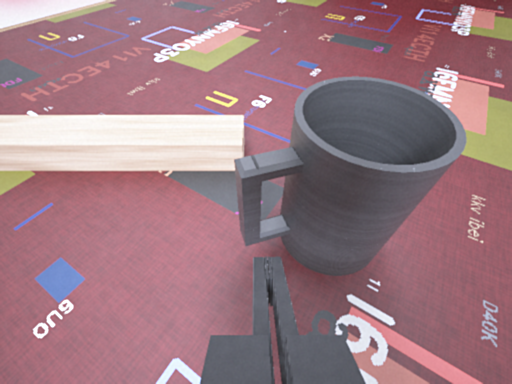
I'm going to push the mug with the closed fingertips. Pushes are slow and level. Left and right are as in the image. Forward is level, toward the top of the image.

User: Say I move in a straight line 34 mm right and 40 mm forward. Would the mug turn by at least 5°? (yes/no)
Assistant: no
